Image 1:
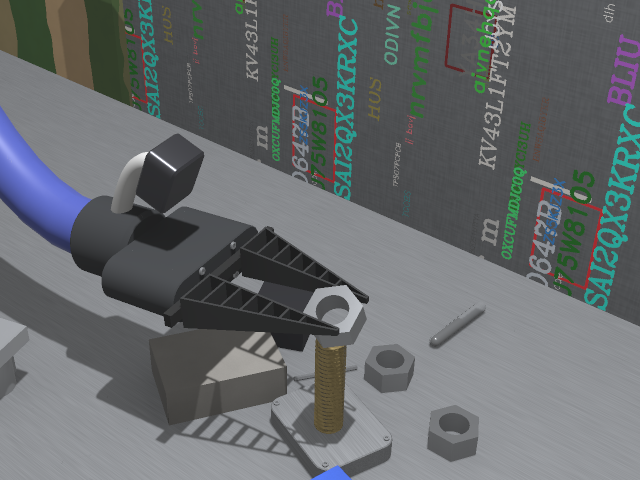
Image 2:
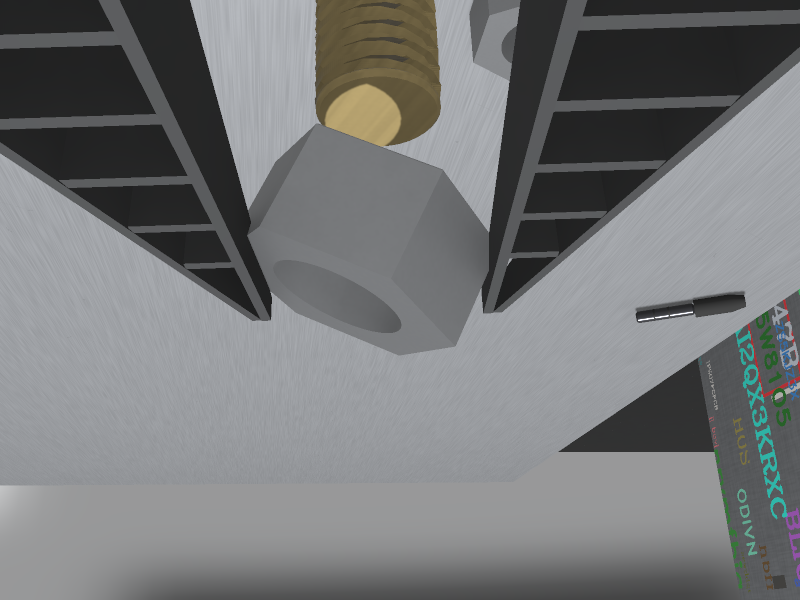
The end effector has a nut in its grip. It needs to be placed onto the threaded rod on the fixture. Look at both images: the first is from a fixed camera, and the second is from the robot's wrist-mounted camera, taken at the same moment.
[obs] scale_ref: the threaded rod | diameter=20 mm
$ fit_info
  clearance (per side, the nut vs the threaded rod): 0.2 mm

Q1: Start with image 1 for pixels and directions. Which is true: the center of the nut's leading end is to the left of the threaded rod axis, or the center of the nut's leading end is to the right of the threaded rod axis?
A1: Right
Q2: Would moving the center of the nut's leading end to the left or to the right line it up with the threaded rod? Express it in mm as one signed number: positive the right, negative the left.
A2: -3.3
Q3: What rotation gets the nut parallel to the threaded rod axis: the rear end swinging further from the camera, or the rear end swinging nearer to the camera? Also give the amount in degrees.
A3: Further, 24°
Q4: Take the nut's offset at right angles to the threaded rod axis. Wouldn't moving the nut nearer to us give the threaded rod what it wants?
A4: No
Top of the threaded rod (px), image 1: [331, 338]
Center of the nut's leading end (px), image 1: [337, 323]
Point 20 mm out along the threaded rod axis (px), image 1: [332, 313]
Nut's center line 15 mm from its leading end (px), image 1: [333, 311]
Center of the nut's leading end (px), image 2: [385, 201]
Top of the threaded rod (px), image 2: [378, 113]
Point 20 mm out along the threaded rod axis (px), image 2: [381, 230]
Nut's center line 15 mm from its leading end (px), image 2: [342, 286]
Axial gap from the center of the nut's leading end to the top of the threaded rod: 13.5 mm
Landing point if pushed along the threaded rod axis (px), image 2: [383, 126]
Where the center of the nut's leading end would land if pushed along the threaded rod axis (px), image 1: [336, 340]
